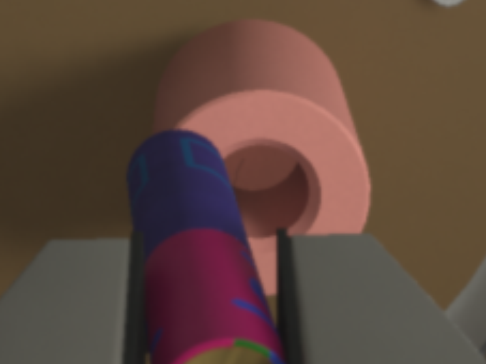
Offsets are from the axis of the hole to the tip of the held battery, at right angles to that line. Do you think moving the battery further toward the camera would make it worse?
Yes
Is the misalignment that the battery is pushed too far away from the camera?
No
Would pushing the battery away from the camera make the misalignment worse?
No
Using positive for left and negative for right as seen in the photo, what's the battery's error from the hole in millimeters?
+9 mm
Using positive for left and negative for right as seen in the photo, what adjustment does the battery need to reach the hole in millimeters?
-9 mm
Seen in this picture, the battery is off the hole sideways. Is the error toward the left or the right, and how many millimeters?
Toward the left, 9 mm
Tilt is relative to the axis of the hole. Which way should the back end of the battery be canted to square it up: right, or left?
It should be canted left.
